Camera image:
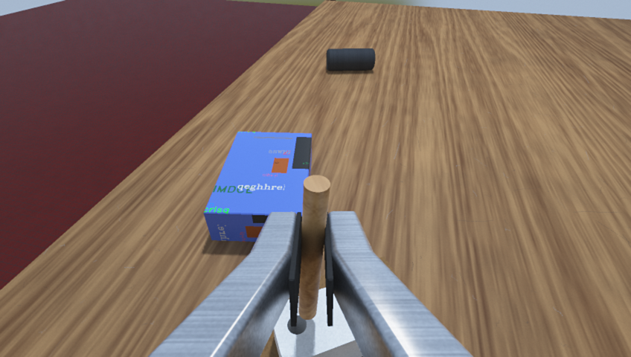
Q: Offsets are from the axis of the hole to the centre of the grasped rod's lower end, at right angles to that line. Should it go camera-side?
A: Yes.
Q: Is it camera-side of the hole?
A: No.
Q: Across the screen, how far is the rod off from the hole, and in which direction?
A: 4.5 mm to the right
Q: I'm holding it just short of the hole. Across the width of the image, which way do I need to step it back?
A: To the left.
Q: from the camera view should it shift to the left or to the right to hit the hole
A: to the left
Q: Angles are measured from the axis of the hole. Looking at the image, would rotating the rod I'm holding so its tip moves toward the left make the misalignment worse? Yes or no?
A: Yes
